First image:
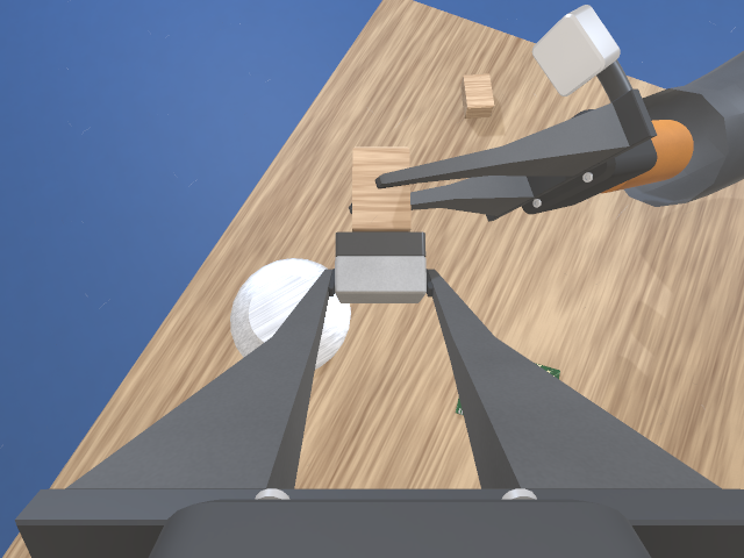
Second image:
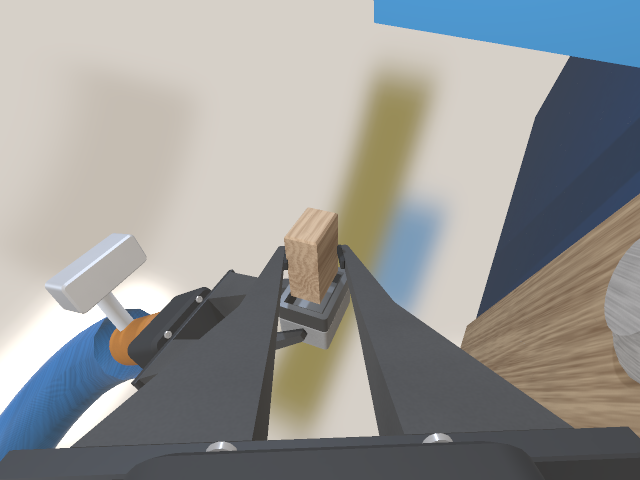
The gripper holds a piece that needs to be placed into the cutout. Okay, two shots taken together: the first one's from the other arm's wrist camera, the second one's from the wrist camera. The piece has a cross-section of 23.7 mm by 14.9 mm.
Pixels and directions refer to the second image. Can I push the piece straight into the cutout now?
Yes. It's lined up and straight, so slide it straight in.
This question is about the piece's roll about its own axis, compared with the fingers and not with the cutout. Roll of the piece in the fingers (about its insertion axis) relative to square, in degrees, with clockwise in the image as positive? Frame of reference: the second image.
25.2°
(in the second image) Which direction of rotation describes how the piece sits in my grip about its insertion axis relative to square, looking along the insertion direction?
Clockwise
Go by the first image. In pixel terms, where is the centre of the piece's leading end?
[381, 236]
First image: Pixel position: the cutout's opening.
[379, 241]
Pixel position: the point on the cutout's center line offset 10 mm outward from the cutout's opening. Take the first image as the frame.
[379, 218]
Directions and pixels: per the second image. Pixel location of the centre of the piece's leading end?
[315, 284]
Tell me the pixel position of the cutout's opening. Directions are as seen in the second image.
[315, 286]
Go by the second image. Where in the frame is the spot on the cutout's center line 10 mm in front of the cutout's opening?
[314, 272]
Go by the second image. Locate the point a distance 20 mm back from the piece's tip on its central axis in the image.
[313, 253]
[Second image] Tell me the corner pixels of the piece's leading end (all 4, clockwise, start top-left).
[312, 266], [335, 272], [319, 303], [293, 296]
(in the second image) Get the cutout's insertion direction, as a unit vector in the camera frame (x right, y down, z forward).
[0.04, 0.77, 0.63]
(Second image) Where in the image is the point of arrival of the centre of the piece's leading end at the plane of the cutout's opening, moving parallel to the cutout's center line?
[315, 287]
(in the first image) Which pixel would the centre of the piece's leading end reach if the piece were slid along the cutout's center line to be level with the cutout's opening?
[381, 242]
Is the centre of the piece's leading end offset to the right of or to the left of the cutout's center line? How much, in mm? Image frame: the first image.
Right, 0.5 mm
